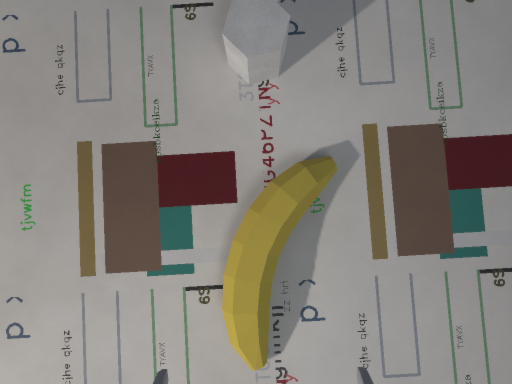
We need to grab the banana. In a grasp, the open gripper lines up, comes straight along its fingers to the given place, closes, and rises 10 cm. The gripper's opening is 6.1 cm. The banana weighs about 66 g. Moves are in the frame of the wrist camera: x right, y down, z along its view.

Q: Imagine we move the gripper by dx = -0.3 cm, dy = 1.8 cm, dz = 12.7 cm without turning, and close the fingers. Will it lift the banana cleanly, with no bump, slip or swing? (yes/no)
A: yes

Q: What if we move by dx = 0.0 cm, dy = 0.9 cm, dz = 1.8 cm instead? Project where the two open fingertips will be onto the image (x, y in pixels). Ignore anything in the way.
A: [178, 375] and [344, 374]

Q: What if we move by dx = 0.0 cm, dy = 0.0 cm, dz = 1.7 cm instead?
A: [178, 352] and [344, 350]

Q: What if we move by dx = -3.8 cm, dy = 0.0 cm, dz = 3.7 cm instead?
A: [96, 333] and [242, 332]

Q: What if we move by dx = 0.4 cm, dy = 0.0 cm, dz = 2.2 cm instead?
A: [192, 348] and [354, 346]

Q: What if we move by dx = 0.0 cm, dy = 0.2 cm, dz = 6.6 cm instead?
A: [197, 317] and [322, 315]
